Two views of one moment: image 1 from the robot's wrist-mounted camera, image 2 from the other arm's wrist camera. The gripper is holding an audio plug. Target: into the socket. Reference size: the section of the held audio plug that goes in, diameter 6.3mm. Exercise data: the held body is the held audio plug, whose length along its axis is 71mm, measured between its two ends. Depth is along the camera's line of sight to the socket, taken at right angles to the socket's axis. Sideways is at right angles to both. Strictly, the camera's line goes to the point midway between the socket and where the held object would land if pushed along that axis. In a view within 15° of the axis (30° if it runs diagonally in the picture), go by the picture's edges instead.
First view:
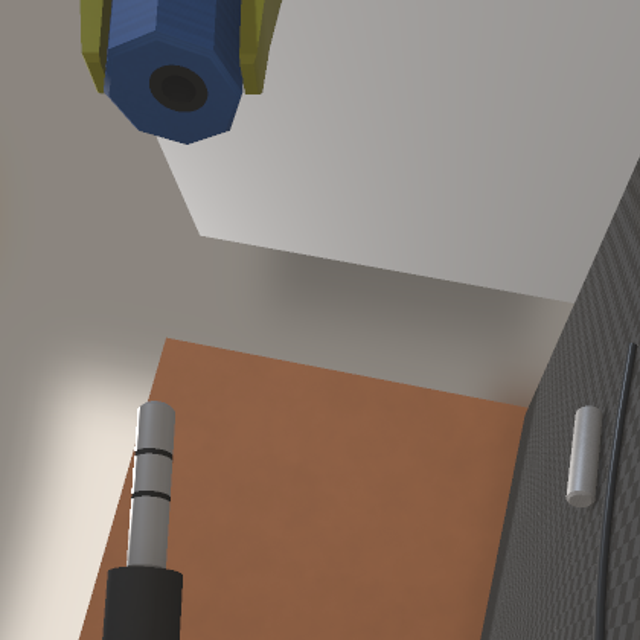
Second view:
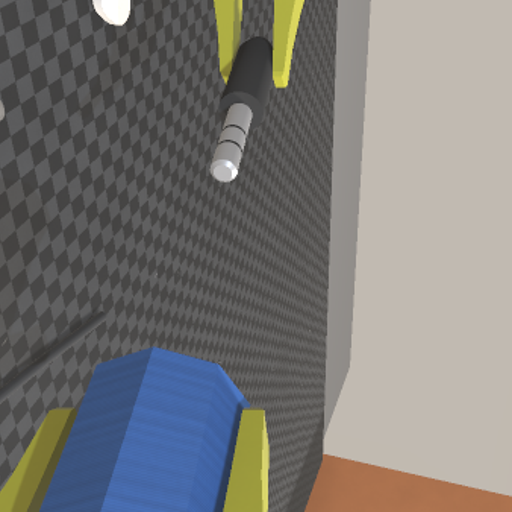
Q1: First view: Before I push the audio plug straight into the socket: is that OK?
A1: Yes. It's lined up and straight, so push it straight in.
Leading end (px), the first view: (157, 406)
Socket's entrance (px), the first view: (178, 89)
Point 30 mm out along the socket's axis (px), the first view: (169, 222)
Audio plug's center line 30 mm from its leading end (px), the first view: (145, 574)
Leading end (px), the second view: (222, 173)
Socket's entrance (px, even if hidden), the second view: (158, 392)
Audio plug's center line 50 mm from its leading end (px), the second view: (250, 78)
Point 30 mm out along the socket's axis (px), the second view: (192, 274)
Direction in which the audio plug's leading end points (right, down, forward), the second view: [0.00, 0.60, -0.80]
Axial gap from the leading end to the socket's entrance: 67.0 mm
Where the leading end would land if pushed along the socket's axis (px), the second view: (158, 392)
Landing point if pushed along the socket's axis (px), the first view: (178, 89)

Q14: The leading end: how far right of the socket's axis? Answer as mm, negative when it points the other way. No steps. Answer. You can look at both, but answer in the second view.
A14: 0.0
